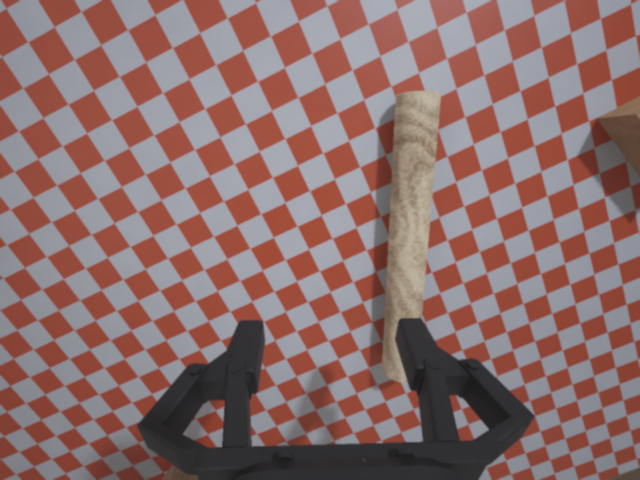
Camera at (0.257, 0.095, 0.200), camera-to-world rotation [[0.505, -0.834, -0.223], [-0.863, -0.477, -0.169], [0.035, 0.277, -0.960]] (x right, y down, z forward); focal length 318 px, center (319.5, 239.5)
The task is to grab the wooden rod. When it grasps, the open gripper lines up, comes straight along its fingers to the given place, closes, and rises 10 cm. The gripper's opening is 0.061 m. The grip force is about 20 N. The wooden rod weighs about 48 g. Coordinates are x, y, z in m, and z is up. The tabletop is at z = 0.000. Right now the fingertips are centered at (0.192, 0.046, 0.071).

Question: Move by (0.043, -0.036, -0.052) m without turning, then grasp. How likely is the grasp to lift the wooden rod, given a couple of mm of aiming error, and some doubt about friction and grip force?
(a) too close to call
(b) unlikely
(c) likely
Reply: a

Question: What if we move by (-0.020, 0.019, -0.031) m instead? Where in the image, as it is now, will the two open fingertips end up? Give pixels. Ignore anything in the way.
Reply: (225, 313) and (334, 312)

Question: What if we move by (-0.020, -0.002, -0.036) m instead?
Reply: (260, 325) and (364, 323)

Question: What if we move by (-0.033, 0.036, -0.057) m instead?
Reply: (201, 297) and (297, 296)
